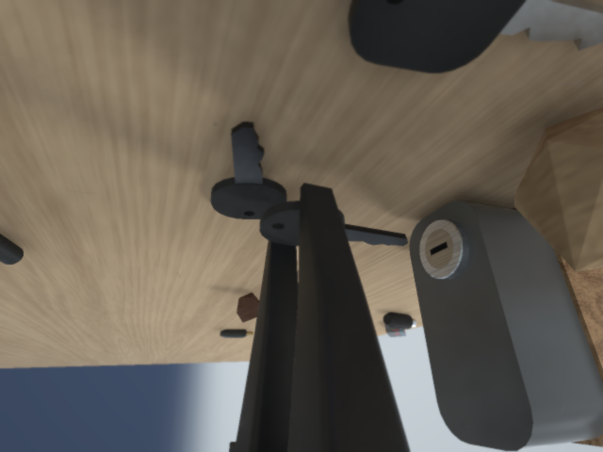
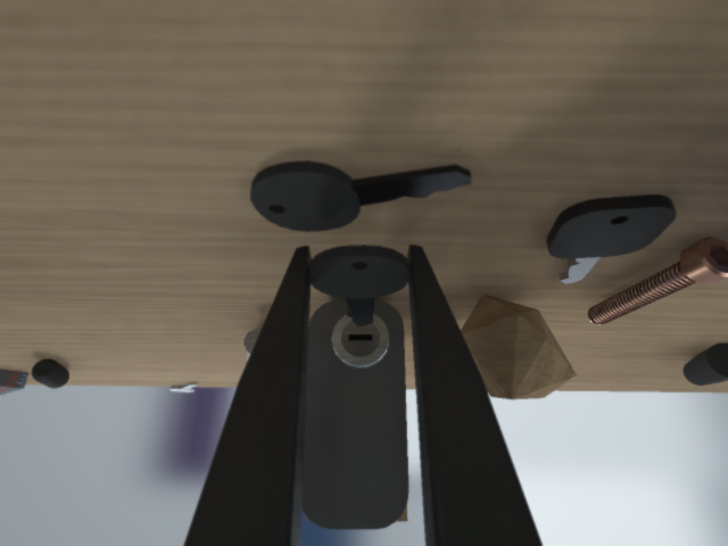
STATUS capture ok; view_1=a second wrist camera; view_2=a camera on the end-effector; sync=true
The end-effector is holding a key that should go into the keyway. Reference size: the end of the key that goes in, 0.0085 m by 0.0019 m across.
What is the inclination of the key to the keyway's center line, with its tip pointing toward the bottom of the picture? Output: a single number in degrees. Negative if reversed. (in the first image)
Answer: 3
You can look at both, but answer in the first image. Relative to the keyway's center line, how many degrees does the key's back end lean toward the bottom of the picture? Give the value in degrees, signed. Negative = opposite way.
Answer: -3
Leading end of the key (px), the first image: [405, 242]
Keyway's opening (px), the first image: [438, 248]
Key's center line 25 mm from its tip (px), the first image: [341, 232]
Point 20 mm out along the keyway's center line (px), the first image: [391, 243]
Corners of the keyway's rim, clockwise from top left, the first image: [429, 249], [446, 241], [447, 247], [431, 255]
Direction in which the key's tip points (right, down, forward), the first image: [0.93, 0.15, 0.34]
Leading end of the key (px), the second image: [360, 323]
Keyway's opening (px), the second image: [360, 337]
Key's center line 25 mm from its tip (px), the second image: [359, 295]
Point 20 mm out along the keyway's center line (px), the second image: [358, 321]
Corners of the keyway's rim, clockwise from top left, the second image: [348, 334], [372, 334], [372, 340], [348, 340]
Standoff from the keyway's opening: 14.4 mm
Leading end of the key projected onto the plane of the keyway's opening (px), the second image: [361, 334]
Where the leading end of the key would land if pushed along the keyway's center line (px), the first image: [438, 245]
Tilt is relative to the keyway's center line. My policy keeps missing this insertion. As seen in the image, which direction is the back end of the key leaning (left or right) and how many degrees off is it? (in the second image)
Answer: Right, 2 degrees
